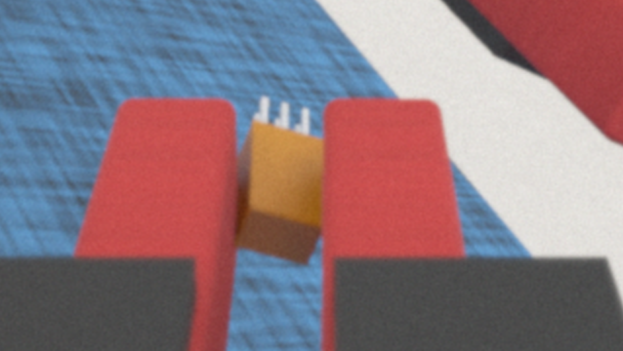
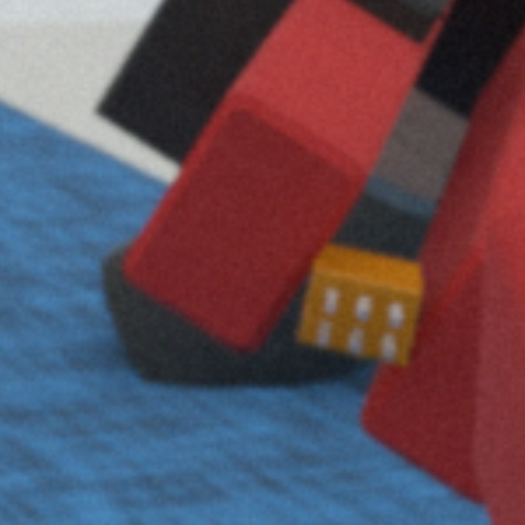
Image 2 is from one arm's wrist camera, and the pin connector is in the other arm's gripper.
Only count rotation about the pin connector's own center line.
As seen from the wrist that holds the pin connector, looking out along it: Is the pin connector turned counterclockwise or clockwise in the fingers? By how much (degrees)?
20° clockwise
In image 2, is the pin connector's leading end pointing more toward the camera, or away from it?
Toward
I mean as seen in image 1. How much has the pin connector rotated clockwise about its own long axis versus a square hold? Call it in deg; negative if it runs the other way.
20
